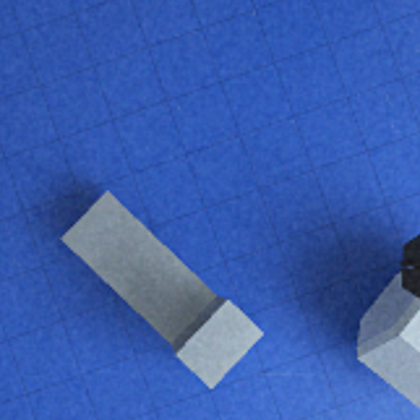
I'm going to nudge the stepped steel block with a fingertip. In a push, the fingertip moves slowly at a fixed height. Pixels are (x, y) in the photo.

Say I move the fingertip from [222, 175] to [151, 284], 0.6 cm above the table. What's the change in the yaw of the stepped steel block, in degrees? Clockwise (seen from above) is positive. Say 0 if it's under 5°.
-31

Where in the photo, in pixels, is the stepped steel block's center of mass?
[174, 301]
